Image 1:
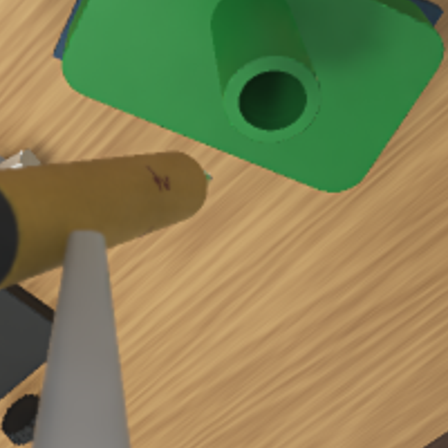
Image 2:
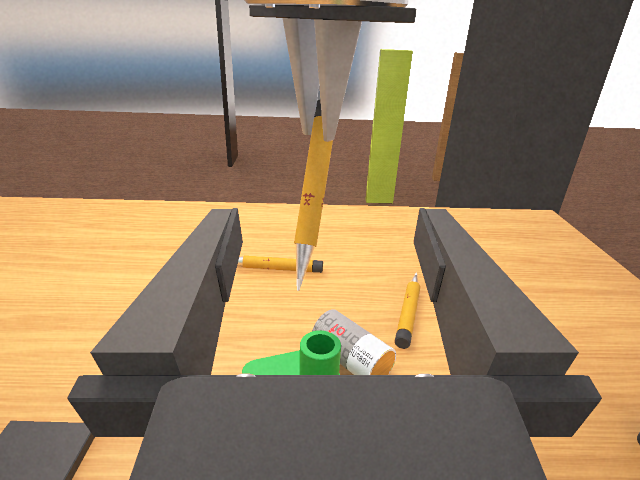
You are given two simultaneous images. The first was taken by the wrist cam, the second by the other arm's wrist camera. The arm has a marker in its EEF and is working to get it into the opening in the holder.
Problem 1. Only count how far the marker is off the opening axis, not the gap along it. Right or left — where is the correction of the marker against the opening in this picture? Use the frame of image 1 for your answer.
Right
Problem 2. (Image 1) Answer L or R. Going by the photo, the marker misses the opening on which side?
L
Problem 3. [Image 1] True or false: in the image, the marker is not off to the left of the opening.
False
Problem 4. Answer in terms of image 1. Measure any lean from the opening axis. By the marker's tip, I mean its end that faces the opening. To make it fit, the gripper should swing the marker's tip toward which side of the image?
Left
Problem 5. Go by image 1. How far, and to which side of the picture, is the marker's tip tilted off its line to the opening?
13° to the right
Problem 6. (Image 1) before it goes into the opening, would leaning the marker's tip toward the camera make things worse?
no
